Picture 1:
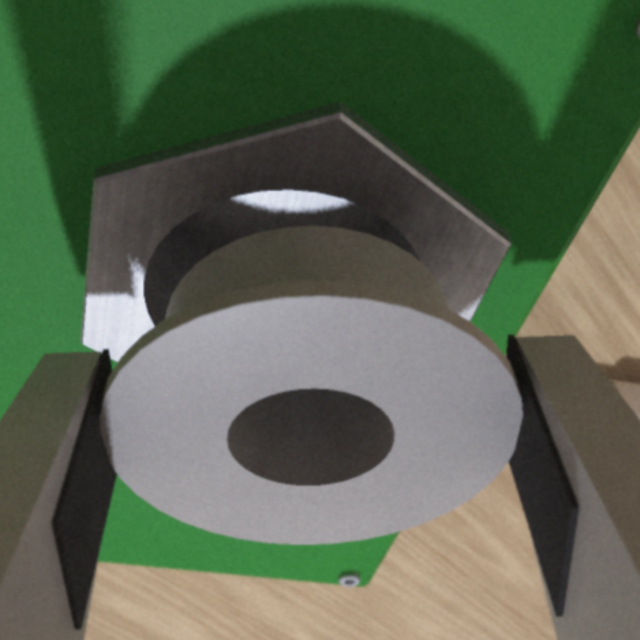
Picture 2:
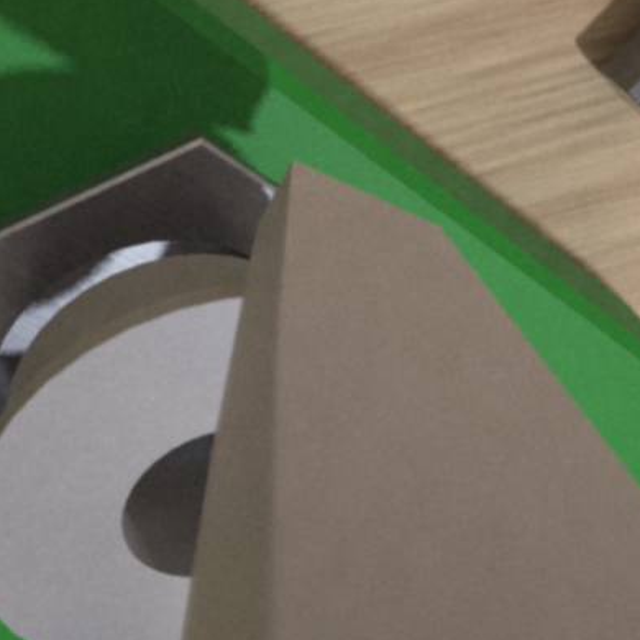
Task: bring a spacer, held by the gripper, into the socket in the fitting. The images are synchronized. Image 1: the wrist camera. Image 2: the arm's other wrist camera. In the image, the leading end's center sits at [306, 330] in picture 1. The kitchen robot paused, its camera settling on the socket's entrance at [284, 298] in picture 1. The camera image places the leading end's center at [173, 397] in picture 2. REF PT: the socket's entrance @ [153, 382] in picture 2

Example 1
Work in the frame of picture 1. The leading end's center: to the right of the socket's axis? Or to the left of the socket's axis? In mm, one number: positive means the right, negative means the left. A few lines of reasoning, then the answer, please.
Leading end at [306, 330], socket at [284, 298]
Gap along the axis ≈ 6.2 mm
Pushed straight in, it lands at [305, 293]
Its miss has a component of 21.7 px to the right
Scale that way ≈ 7.99 px/mm
Offset = 21.7 / 7.99 = 2.7 mm
So: 2.7
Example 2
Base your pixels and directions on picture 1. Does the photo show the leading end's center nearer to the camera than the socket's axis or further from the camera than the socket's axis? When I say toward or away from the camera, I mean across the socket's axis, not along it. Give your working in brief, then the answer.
Picture 1: leading end at [306, 330], socket at [284, 298]
Picture 2: leading end at [173, 397], socket at [153, 382]
Let g be the gap along the axis, d the offset away from picture 1's camera, and s the offset to the right in picture 1
s ≈ 2.7 mm
In picture 1 it looks 3.9 mm out along the axis: 0.73 g + 0.68 d - 0.01 s = 3.9
In picture 2 it looks 1.3 mm across the axis (right is positive): 0.73 d + 0.69 s = 1.3
Solving: g = 6.1 mm, d = -0.8 mm
So: nearer
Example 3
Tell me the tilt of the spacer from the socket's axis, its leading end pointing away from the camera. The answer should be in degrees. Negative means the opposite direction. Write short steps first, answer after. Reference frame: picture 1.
If it were straight, the spacer would be seen about 49° from end-on
It's seen about 48° from end-on
Its tail end leans 49 - 48 = 1° nearer to the camera, so its leading end points further from the camera
So: 1
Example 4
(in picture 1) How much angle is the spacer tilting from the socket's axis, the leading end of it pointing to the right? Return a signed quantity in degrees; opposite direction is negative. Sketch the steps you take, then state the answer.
Leading end at [306, 330]
10 mm back along its center line: [309, 396]
If it were straight, that would be at [308, 396]
The difference has a component of 0.5 px to the right
At about 8.78 px/mm, that's 0.5 / 8.78 = 0.1 mm
Its tail end leans asin(0.1 / 10) = 1° that way, so its leading end points to the left
So: -1
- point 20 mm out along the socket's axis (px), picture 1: [285, 428]
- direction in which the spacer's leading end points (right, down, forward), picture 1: [-0.01, -0.75, 0.66]
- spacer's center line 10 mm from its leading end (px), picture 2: [201, 462]
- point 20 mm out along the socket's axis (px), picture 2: [206, 512]
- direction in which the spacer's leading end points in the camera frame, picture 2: [-0.27, -0.60, 0.75]
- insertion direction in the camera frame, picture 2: [-0.27, -0.61, 0.75]
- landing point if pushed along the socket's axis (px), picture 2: [158, 361]
